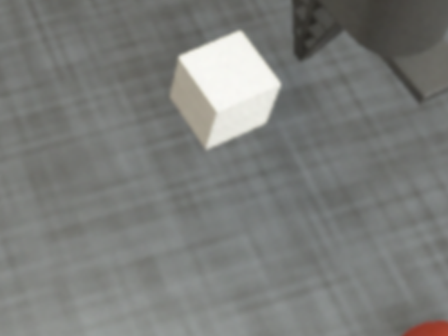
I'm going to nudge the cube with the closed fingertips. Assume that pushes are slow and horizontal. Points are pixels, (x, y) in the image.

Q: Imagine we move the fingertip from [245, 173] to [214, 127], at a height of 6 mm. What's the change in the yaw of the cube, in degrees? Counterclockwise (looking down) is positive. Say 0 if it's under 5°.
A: -14
